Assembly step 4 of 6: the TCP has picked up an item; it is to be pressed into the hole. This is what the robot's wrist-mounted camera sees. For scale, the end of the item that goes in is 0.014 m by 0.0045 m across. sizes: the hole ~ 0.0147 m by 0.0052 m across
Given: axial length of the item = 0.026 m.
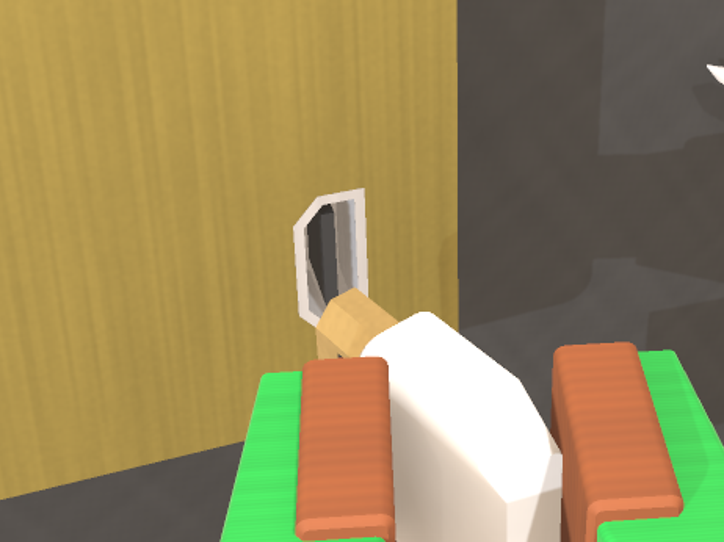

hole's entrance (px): (331,264)
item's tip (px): (337,358)
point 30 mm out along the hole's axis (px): (418,492)
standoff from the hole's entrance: 12 mm
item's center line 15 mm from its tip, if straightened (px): (380,481)

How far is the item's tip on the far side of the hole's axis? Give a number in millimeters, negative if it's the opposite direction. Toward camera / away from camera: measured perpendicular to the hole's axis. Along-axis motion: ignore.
1

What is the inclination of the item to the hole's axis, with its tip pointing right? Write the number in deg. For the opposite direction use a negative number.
-21.7

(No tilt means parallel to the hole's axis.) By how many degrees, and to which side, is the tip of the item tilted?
21.7° to the left

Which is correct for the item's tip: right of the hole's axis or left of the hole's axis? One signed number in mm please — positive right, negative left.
-3

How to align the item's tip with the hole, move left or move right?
right
